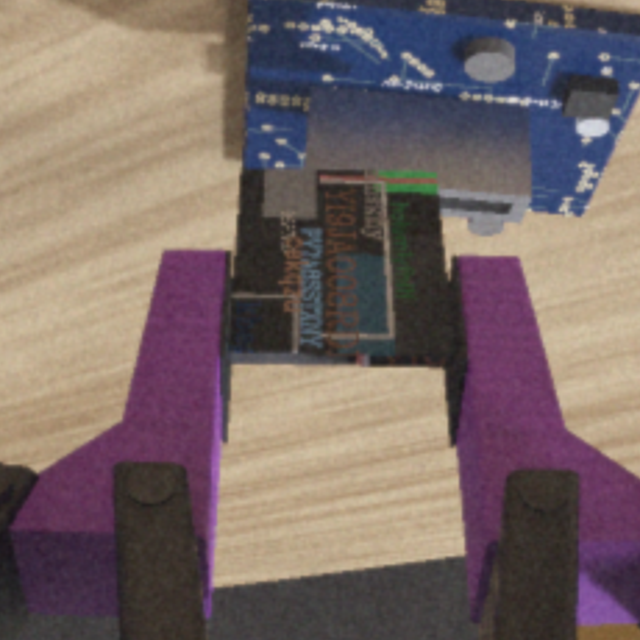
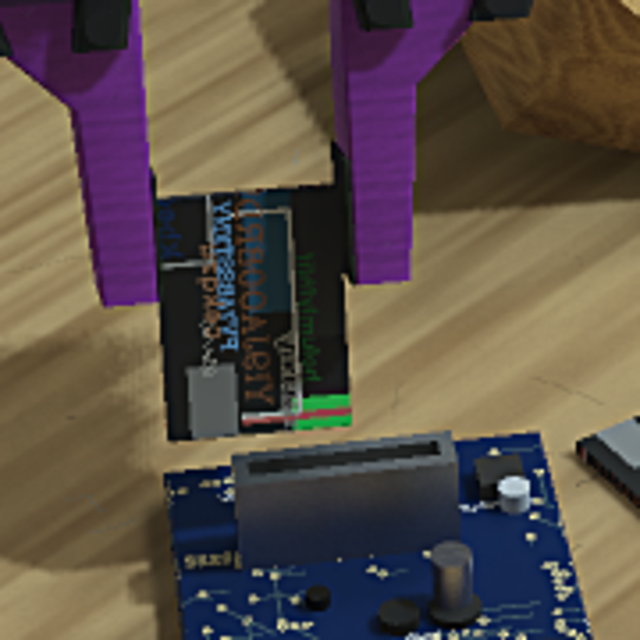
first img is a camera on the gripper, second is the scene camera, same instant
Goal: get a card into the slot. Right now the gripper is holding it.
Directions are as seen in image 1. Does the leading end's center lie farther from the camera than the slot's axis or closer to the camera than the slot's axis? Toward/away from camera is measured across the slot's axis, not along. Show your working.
Image 1: leading end at [338, 175], slot at [415, 200]
Image 2: leading end at [259, 432], slot at [343, 458]
Let g be the gap along the axis, d the offset away from image 1's camera, and s the offset to the right in image 1
s ≈ -9.8 mm
In image 1 it looks -2.8 mm out along the axis: 0.86 g + 0.51 d + 0.02 s = -2.8
In image 2 it looks 4.0 mm out along the axis: 0.8 g - 0.59 d + 0.09 s = 4.0
Solving: g = 1.0 mm, d = -6.9 mm
So: closer
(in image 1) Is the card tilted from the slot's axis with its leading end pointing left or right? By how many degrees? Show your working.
Leading end at [338, 175]
30 mm back along its center line: [341, 347]
If it were straight, that would be at [324, 401]
The difference has a component of 16.6 px right
At about 9.09 px/mm, that's 16.6 / 9.09 = 1.8 mm
Its tail end leans asin(1.8 / 30) = 3° that way, so its leading end points left
So: left, 3°
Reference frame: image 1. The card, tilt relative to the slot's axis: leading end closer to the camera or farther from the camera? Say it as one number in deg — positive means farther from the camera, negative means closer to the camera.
21
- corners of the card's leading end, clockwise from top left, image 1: [240, 166], [436, 171], [434, 184], [240, 180]
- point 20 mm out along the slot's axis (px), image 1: [410, 342]
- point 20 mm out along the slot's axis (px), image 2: [335, 330]
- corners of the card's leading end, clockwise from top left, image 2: [166, 438], [349, 422], [352, 426], [168, 443]
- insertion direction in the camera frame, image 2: [0.03, 0.86, 0.51]
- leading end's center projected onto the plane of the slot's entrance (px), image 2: [260, 439]
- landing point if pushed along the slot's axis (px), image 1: [338, 168]
